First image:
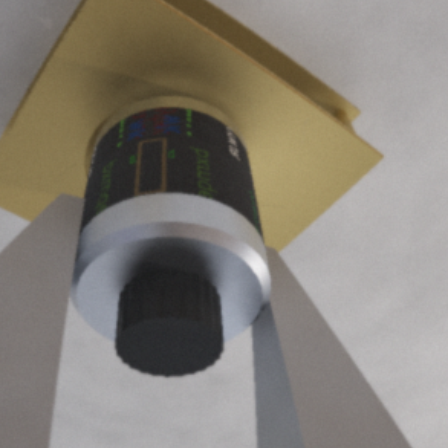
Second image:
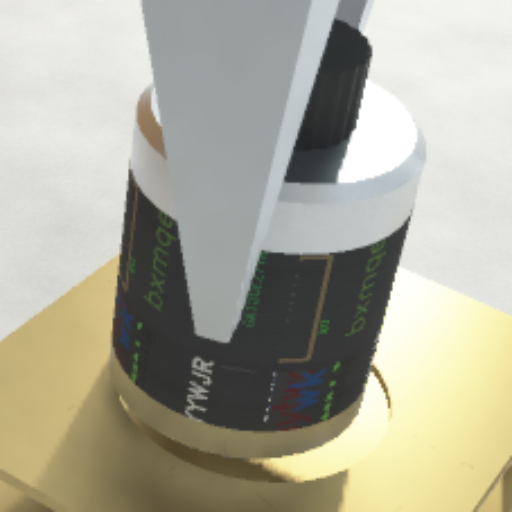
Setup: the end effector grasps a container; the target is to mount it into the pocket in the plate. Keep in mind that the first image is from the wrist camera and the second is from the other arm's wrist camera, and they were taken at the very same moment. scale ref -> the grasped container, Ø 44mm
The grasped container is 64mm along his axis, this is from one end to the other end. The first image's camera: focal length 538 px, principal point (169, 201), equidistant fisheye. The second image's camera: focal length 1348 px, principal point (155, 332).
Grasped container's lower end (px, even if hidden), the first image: (170, 159)
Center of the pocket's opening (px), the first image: (166, 168)
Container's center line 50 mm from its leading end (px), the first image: (169, 296)
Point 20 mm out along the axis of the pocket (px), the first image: (166, 214)
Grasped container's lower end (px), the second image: (235, 379)
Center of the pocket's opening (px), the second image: (253, 385)
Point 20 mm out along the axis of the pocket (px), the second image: (271, 291)
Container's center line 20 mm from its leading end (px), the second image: (252, 285)
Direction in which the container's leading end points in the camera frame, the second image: [-0.10, 0.79, 0.61]
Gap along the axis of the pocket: 0.2 mm
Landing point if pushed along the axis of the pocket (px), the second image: (235, 380)
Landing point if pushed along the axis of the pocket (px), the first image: (170, 159)
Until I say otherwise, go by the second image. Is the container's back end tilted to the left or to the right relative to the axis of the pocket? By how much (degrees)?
0 deg
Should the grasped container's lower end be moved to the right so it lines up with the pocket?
Yes
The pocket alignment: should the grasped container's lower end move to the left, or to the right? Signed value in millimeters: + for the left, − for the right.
-3.3
